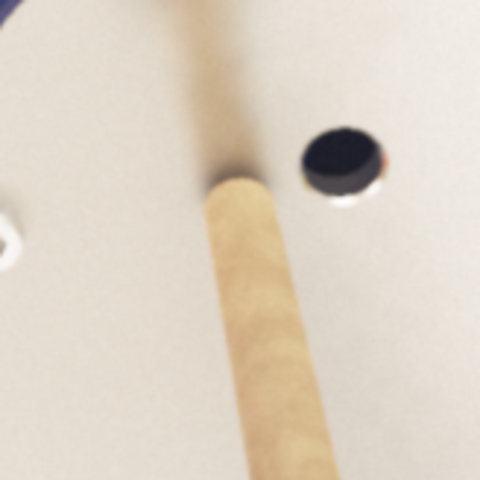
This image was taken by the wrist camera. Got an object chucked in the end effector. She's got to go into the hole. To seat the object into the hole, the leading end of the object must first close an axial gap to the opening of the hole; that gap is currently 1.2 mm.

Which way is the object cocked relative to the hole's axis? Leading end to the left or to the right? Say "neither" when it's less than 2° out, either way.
neither

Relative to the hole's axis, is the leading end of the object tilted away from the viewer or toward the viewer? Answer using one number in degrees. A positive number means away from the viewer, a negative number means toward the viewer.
0

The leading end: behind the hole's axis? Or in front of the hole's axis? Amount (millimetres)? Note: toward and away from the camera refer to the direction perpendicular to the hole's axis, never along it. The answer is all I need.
behind, 1.3 mm

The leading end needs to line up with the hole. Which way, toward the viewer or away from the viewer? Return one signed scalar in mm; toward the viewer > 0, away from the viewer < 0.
1.3
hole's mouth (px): (343, 165)
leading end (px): (239, 209)
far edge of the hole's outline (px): (351, 199)
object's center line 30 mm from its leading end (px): (287, 444)
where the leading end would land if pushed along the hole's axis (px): (237, 202)
